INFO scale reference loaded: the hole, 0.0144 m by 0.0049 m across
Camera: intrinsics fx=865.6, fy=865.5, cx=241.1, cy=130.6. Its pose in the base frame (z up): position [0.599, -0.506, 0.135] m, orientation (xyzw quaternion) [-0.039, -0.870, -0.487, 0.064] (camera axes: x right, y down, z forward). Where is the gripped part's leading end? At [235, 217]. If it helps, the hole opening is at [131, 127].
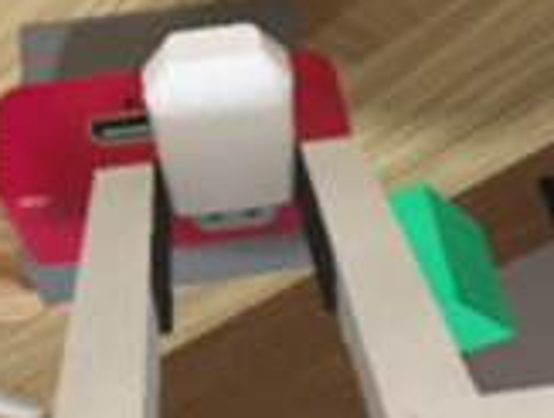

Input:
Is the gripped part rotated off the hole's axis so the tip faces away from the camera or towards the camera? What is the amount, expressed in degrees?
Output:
6° towards

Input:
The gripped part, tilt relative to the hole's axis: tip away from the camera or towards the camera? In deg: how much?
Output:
6° towards

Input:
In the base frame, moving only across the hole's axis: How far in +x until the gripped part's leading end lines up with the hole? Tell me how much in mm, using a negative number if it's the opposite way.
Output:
15.8

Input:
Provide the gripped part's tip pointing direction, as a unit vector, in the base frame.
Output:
[-0.04, 0.99, 0.11]

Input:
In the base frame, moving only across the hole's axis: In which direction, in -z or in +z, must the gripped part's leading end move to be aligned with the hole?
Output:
-z

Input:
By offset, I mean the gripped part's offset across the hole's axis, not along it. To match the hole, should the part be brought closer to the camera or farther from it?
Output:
Farther

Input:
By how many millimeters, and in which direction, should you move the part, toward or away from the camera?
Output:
22.5 mm away from the camera
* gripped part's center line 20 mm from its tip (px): [226, 146]
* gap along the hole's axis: 3.4 mm
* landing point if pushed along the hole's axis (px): [235, 226]
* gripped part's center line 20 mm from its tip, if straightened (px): [233, 158]
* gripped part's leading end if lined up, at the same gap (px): [129, 117]
